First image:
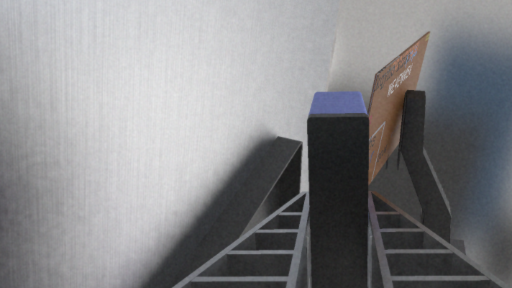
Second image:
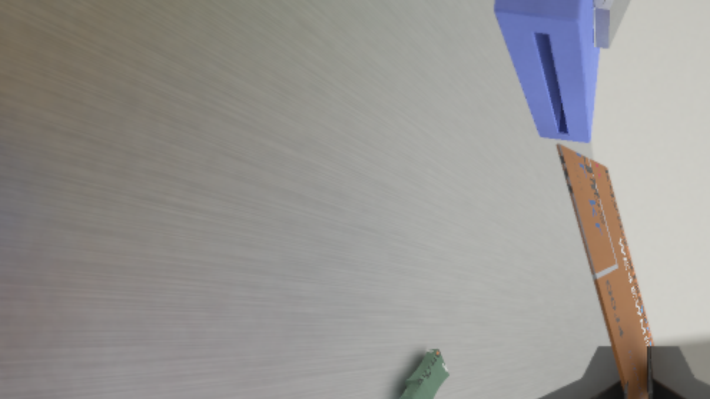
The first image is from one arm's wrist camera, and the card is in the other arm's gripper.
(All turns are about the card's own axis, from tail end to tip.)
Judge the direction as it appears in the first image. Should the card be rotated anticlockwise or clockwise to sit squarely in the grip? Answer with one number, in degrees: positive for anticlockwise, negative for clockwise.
8

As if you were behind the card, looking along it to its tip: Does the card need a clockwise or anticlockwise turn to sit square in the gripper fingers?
clockwise

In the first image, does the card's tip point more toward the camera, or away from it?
toward

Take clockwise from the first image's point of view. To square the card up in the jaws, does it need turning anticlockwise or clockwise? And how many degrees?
anticlockwise, 8 degrees

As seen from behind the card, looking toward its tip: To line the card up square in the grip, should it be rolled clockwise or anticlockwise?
clockwise
